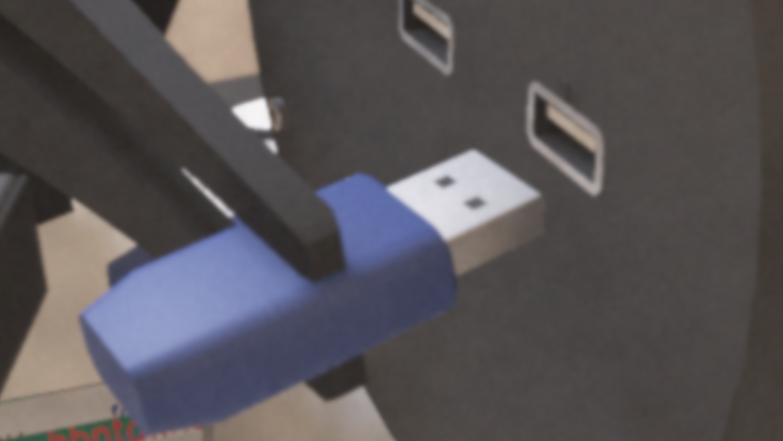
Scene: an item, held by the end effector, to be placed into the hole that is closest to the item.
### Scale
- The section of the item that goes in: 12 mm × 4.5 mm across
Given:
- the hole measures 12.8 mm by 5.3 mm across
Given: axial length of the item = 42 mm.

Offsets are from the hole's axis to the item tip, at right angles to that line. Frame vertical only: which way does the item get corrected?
Toward the top

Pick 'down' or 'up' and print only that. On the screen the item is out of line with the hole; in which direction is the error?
down

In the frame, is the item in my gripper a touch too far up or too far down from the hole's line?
down

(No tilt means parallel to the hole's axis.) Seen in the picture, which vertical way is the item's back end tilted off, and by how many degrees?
Down, 11°

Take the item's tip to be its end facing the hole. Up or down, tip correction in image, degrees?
Down 11°
